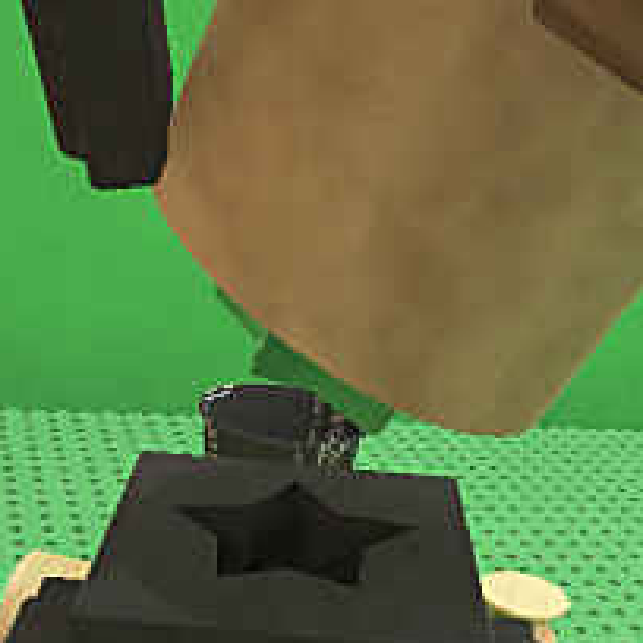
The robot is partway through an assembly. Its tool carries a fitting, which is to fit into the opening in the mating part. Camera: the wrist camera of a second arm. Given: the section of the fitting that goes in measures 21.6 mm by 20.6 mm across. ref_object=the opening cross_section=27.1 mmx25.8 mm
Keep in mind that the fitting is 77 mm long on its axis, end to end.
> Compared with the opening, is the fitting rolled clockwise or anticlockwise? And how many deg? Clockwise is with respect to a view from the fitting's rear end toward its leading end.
6° anticlockwise
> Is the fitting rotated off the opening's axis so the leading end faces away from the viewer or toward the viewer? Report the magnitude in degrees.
8° away
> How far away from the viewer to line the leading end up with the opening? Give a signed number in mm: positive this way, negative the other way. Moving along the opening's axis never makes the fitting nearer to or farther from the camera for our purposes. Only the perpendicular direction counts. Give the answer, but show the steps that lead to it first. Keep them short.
Leading end at (310, 361), opening at (291, 533)
Gap along the axis ≈ 16.9 mm
Pushed straight in, it lands at (294, 525)
Its miss has a component of 8.6 px away from the viewer
Scale that way ≈ 4.09 px/mm
Offset = 8.6 / 4.09 = 2.1 mm
Answer: -2.1
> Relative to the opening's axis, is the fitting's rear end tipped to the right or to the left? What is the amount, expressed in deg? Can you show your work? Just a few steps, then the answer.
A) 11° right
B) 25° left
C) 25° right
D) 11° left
Leading end at (310, 361)
20 mm back along its center line: (431, 154)
If it were straight, that would be at (333, 115)
The difference has a component of 99.9 px to the right
At about 12.03 px/mm, that's 99.9 / 12.03 = 8.3 mm
Its rear end leans asin(8.3 / 20) = 25° that way, so its leading end points to the left
Answer: C
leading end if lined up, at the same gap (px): (307, 368)
